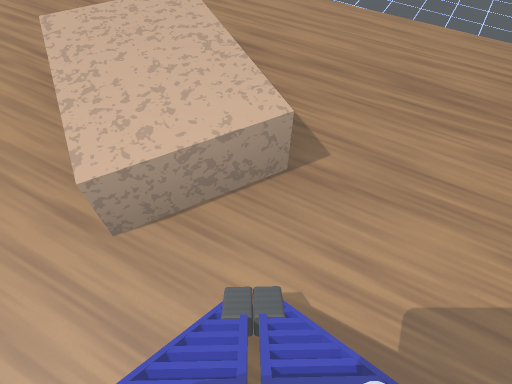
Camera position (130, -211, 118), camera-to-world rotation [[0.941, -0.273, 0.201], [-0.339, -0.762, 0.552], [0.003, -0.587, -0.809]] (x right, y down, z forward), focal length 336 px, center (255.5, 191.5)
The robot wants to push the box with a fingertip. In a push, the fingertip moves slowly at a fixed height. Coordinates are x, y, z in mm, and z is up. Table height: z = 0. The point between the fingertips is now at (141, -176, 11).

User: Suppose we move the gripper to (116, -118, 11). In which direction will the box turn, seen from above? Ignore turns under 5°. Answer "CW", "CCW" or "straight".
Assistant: CW
